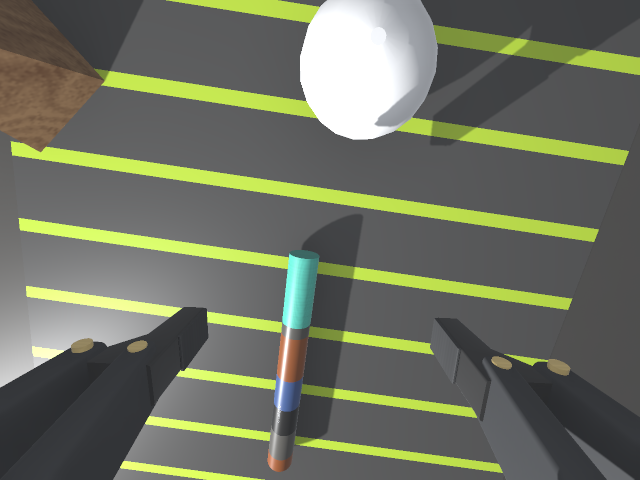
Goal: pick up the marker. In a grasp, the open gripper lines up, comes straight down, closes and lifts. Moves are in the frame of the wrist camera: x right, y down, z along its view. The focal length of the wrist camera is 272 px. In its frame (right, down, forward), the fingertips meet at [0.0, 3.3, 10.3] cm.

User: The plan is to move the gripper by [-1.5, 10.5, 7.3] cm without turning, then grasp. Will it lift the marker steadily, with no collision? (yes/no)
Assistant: yes
